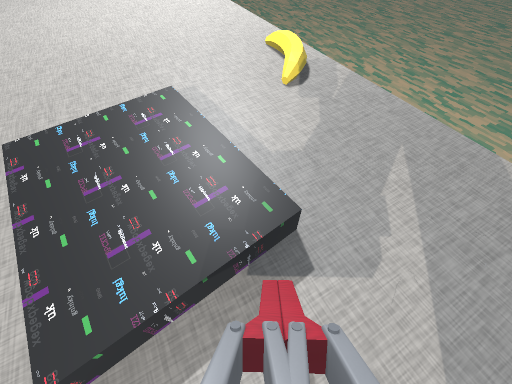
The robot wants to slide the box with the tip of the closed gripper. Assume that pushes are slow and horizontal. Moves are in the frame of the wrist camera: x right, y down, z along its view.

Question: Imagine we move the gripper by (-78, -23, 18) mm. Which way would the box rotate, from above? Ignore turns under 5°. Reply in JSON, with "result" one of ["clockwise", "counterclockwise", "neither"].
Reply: {"result": "clockwise"}

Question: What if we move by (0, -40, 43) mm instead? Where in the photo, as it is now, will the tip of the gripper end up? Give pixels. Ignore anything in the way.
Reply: (272, 216)

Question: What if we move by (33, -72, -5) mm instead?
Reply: (336, 170)

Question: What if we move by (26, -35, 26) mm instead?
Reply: (310, 226)

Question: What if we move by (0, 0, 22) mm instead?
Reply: (274, 278)
